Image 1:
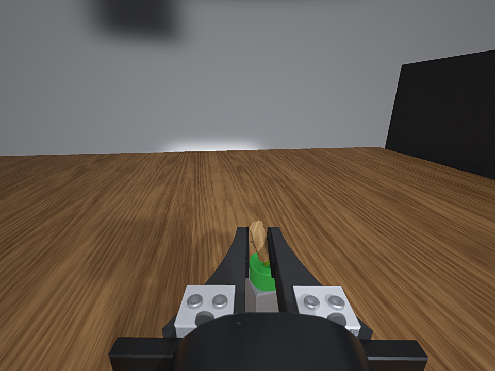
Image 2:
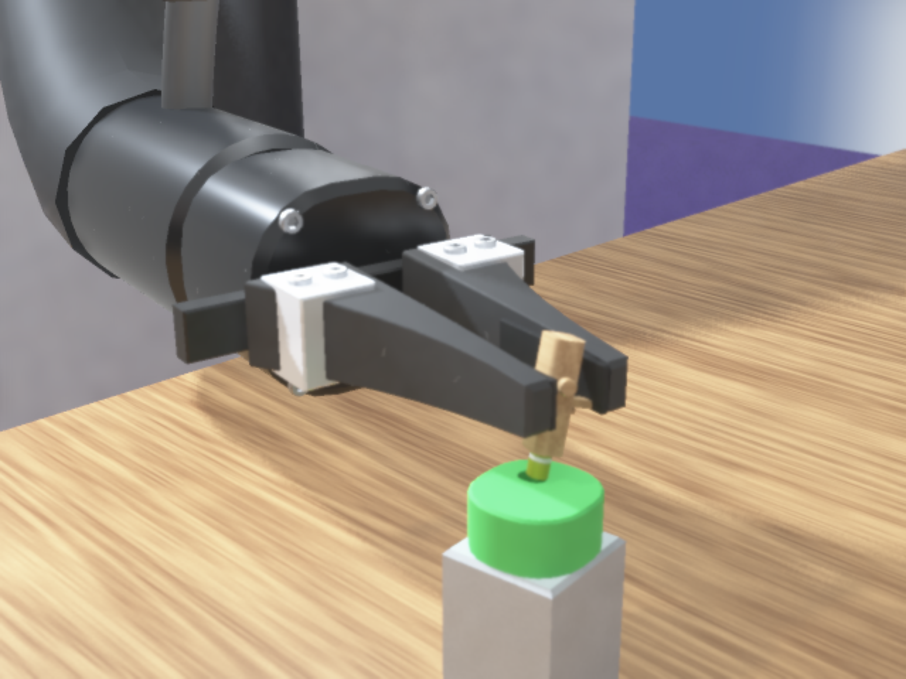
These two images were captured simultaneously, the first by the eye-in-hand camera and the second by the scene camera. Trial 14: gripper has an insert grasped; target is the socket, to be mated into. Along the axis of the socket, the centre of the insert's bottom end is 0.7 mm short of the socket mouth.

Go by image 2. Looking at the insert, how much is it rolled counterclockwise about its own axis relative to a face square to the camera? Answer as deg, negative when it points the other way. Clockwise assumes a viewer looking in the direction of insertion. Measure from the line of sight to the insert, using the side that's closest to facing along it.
26
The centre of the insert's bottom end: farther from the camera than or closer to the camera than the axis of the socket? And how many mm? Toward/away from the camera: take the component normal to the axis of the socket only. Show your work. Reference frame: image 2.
Image 2: leading end at (536, 475), socket at (532, 476)
Image 1: leading end at (266, 262), socket at (266, 265)
Let g be the gap along the axis, d the offset away from image 2's camera, and s the offset to the right in image 2
s ≈ 0.8 mm
In image 2 it looks 0.2 mm out along the axis: 0.89 g + 0.45 d = 0.2
In image 1 it looks 1.3 mm out along the axis: 0.79 g - 0.51 d + 0.34 s = 1.3
Solving: g = 0.7 mm, d = -0.9 mm
So: closer, 0.9 mm
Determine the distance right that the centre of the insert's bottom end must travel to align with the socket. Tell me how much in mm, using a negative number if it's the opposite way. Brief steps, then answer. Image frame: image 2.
Leading end at (536, 475), socket at (532, 476)
Gap along the axis ≈ 0.7 mm
Pushed straight in, it lands at (536, 479)
Its miss has a component of 4.3 px right
Scale that way ≈ 5.55 px/mm
Offset = 4.3 / 5.55 = 0.8 mm
So: -0.8
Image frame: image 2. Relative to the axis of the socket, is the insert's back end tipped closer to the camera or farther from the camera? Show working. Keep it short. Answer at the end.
If it were straight, the insert would be seen about 63° from end-on
It's seen about 76° from end-on
Its back end leans 76 - 63 = 13° farther from the camera, so its leading end points closer to the camera
So: farther
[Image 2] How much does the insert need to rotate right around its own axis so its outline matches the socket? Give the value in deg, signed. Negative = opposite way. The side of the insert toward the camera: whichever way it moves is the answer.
33
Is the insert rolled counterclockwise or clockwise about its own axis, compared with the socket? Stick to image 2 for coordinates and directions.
clockwise
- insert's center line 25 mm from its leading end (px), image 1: (256, 226)
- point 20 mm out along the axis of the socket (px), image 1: (268, 234)
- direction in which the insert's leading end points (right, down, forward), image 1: [0.25, 0.88, 0.39]
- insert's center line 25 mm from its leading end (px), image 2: (563, 340)
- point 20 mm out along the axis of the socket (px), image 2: (535, 374)
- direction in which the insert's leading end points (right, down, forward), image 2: [-0.18, 0.97, 0.15]
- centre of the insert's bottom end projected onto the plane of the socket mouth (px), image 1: (266, 263)
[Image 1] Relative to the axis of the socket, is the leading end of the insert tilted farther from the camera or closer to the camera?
farther
